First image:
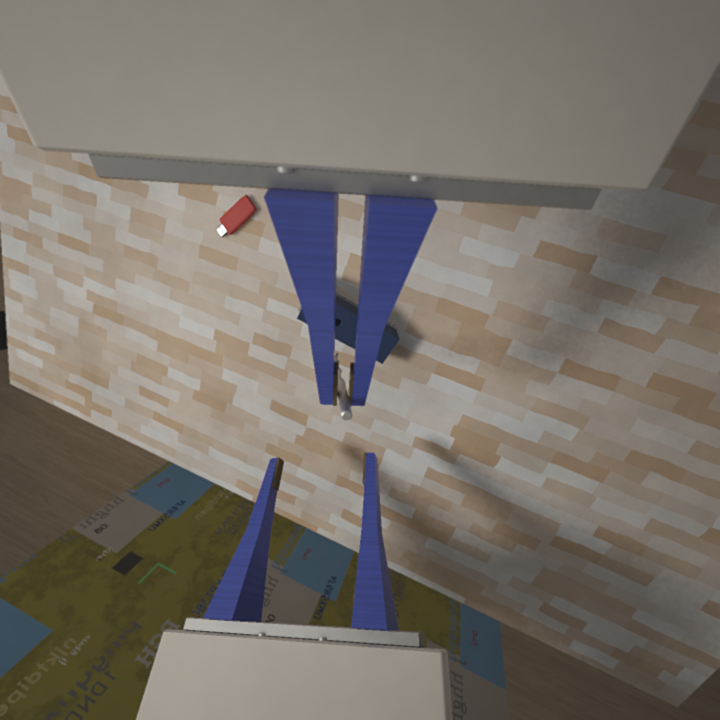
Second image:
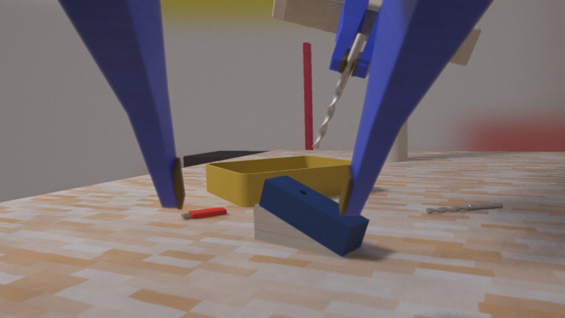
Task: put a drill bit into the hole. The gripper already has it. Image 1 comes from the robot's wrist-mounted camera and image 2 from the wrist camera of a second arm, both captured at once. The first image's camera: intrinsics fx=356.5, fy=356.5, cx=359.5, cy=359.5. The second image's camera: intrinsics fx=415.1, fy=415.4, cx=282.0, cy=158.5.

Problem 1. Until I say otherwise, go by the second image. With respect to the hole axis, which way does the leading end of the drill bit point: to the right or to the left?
Left
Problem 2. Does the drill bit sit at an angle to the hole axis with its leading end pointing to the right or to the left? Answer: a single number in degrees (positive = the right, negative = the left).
-7
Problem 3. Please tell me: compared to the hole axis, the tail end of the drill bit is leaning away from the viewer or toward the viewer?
Away
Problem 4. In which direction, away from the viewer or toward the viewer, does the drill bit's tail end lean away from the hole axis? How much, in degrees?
3 degrees away
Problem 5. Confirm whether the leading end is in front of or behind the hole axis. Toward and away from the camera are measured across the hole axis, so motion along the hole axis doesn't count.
In front
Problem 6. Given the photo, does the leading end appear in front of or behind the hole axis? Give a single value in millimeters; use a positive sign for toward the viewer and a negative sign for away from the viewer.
+8
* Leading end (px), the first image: (335, 355)
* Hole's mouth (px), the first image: (337, 322)
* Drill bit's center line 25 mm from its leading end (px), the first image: (338, 373)
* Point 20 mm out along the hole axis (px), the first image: (336, 334)
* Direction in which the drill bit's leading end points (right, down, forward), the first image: [-0.14, -0.39, 0.91]
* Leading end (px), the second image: (315, 147)
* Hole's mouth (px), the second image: (304, 192)
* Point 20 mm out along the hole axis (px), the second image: (312, 163)
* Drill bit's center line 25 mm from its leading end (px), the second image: (331, 108)
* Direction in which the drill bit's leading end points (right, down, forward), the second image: [-0.35, 0.90, 0.26]
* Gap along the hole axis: 33 mm
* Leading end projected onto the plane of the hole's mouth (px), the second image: (301, 197)
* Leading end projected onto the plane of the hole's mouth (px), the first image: (337, 334)
